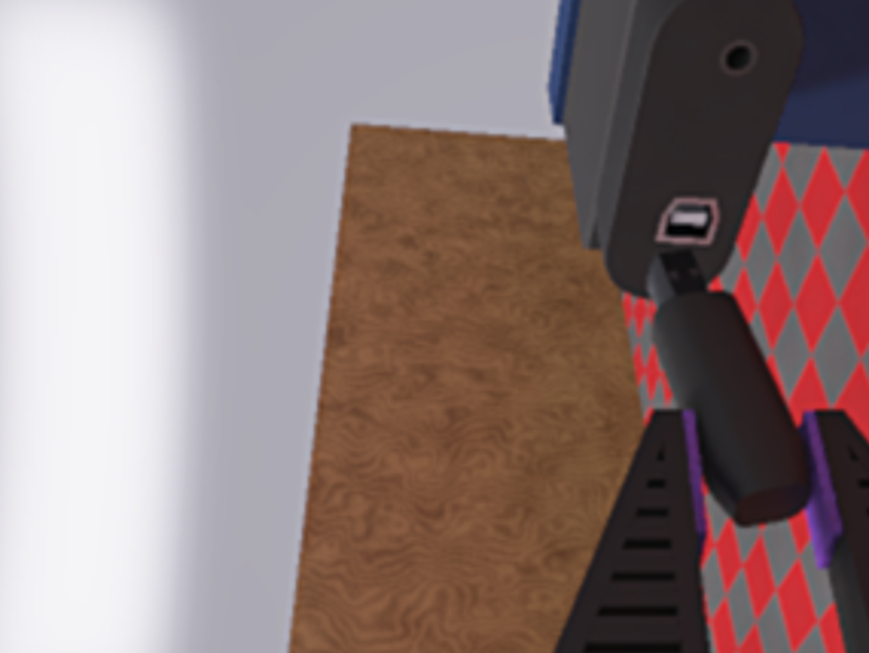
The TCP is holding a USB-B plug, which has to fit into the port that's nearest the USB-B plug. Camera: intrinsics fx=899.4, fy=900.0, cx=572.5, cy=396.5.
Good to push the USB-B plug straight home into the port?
No. Tilt the USB-B plug's tail end 6° left and 3° toward the camera, pivoting on its tip. Turn it 8° clockwise, as seen from its tail end. Move the USB-B plug 5.0 mm right and 6.6 mm away from the camera. Then guide it straight in.
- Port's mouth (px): [689, 221]
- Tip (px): [672, 267]
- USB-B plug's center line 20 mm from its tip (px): [708, 354]
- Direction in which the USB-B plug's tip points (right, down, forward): [-0.21, -0.75, 0.63]
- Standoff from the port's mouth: 18.0 mm
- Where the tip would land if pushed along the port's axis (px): [655, 201]
